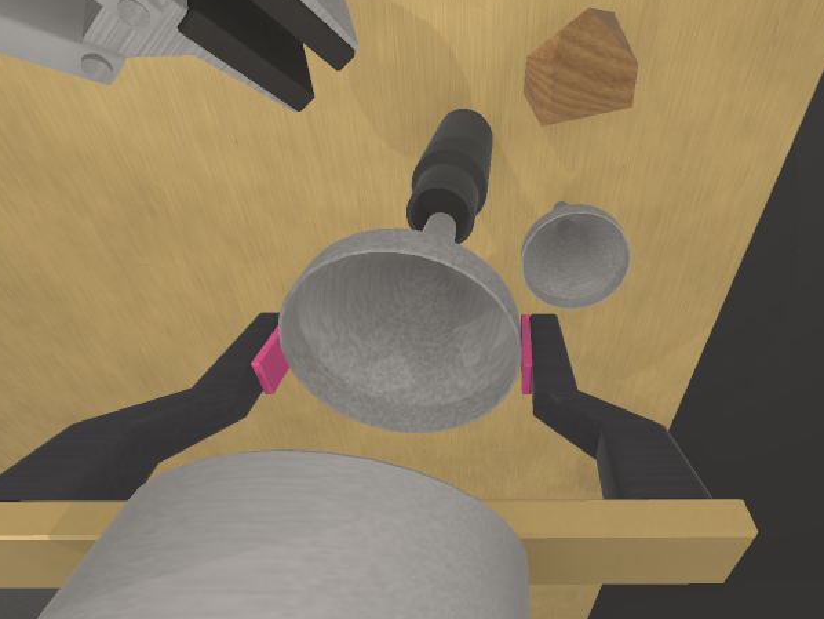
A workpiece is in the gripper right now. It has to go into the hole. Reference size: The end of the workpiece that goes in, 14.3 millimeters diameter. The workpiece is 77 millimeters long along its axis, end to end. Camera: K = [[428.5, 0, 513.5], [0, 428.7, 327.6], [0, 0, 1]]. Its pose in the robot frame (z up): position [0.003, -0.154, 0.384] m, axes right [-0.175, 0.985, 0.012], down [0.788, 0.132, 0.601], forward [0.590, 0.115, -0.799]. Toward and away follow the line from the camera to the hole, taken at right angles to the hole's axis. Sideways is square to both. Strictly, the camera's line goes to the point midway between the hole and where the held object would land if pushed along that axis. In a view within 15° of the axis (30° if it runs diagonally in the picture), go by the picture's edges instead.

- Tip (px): x=441, y=226
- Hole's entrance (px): x=440, y=217
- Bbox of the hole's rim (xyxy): [411, 188, 470, 243]
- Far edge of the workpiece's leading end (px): x=437, y=239
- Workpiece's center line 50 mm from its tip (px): x=421, y=296
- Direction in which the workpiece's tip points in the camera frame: [-0.01, -0.60, 0.80]
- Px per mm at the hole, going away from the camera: 2.4
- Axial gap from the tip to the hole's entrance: 1.1 mm
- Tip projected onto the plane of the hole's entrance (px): x=441, y=225
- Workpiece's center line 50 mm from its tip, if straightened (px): x=420, y=295
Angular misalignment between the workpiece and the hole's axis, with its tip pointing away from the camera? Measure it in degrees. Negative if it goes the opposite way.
0
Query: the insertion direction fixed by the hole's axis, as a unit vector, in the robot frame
[0.00, 0.00, -1.00]
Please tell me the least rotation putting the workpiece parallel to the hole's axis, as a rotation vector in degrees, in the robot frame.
[0, 0, 0]
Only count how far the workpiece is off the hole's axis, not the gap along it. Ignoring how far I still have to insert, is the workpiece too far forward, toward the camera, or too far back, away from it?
It's too far back.
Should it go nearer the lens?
Yes
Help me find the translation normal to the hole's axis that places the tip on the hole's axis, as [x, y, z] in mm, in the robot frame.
[-3.3, -0.7, 0.0]
